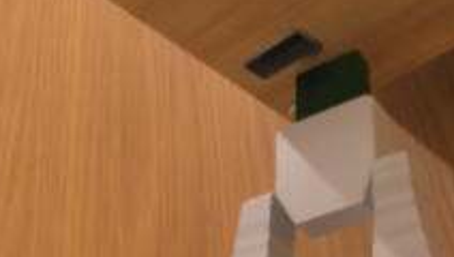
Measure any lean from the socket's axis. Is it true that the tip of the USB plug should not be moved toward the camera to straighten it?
No

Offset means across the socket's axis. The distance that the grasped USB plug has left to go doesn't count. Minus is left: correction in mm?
-8.7 mm

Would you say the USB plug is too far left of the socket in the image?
No

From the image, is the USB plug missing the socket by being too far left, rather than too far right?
No

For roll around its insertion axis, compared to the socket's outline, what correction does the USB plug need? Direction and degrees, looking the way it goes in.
Counterclockwise 11°

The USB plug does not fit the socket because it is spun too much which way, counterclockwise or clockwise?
clockwise

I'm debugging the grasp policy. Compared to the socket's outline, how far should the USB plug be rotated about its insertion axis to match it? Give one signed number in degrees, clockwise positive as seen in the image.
-11°

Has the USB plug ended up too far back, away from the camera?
Yes

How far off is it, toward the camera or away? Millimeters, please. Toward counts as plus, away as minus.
-0.9 mm
